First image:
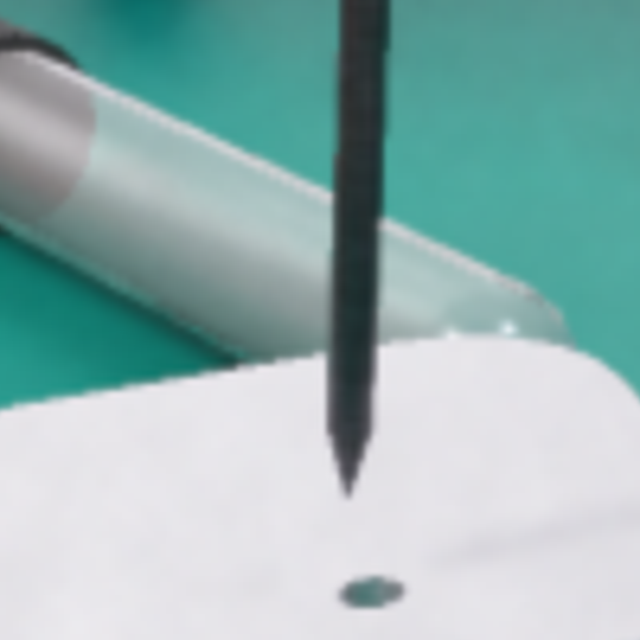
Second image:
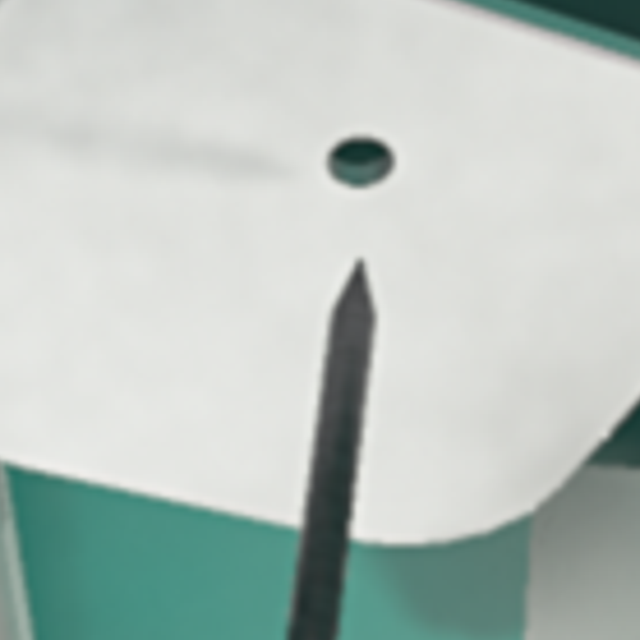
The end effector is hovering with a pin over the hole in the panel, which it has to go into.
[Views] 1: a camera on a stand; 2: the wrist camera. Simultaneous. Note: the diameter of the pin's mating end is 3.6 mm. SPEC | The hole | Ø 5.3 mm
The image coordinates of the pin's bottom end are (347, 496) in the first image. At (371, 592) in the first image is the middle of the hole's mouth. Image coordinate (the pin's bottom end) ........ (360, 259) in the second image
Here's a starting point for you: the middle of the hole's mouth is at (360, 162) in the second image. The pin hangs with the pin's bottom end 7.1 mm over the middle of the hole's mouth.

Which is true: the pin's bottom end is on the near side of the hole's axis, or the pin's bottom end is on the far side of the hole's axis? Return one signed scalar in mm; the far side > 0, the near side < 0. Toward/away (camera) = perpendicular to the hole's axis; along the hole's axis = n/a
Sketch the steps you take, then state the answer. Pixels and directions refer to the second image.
The second image: tip at (360, 259), hole at (360, 162)
The first image: tip at (347, 496), hole at (371, 592)
Let g be the gap along the axis, d the offset away from the second image's camera, and s the offset to the right in the second image
s ≈ -0.1 mm
In the second image it looks 6.7 mm out along the axis: 0.72 g + 0.7 d = 6.7
In the first image it looks -1.3 mm across the axis (right is positive): -0.61 d - 0.8 s = -1.3
Solving: g = 7.1 mm, d = 2.3 mm
Answer: 2.3

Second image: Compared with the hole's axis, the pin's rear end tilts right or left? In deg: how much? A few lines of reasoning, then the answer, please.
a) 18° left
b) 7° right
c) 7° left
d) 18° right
Tip at (360, 259)
30 mm back along its center line: (316, 603)
If it were straight, that would be at (368, 607)
The difference has a component of 52.2 px left
At about 14.71 px/mm, that's 52.2 / 14.71 = 3.5 mm
Its rear end leans asin(3.5 / 30) = 7° that way, so its tip points right
Answer: c

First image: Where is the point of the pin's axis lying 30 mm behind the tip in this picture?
(361, 97)

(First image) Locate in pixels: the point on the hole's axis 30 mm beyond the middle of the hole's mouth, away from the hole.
(344, 212)

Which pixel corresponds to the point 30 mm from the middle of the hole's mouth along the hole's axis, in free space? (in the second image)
(368, 500)

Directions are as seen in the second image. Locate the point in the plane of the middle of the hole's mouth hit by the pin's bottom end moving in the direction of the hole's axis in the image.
(359, 185)

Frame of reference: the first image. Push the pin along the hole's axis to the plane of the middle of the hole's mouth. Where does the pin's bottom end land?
(354, 582)

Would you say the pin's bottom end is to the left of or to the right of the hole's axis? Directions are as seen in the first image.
left

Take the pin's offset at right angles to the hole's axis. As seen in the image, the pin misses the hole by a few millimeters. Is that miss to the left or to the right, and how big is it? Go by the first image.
To the left, 1.3 mm
